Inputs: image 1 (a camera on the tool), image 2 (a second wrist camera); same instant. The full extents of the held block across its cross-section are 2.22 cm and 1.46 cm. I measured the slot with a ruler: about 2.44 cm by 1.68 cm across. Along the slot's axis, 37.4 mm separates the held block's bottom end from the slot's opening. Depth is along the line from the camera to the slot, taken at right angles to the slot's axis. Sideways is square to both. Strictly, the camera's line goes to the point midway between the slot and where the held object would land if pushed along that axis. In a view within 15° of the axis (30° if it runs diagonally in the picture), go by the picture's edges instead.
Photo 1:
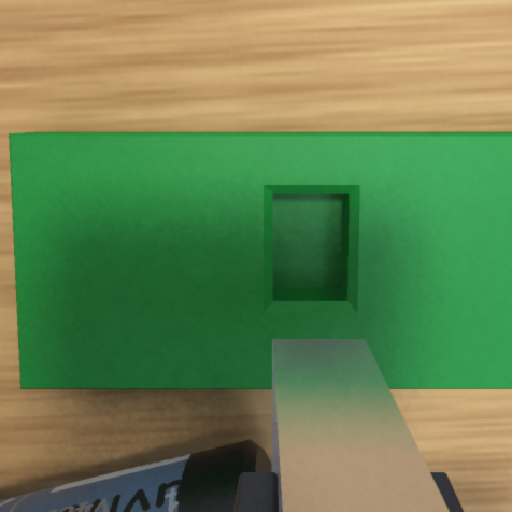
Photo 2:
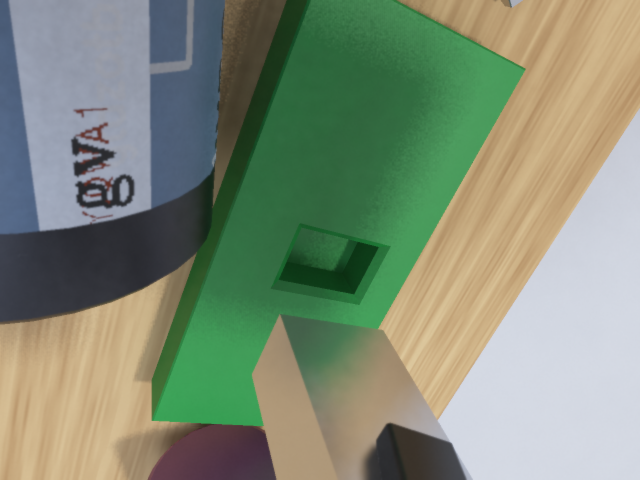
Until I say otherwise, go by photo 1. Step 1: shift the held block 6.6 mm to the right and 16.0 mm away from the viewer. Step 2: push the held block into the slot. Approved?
No. That move goes the wrong way. Move the held block 6.6 mm to the right and 16.0 mm toward the viewer. Then push it straight in.
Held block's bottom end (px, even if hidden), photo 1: [317, 403]
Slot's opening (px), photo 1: [311, 249]
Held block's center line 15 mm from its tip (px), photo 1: [327, 452]
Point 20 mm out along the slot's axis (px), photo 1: [320, 272]
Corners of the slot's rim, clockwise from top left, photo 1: [272, 194], [350, 194], [348, 303], [272, 303]
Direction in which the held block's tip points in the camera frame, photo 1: [0.00, -0.11, 0.99]
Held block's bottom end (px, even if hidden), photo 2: [317, 348]
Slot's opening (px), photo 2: [331, 267]
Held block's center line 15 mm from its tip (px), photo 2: [342, 409]
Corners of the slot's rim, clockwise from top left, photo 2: [303, 231], [381, 250], [356, 298], [280, 284]
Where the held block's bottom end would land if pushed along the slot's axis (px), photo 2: [276, 248]
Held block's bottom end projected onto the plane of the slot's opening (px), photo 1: [301, 325]
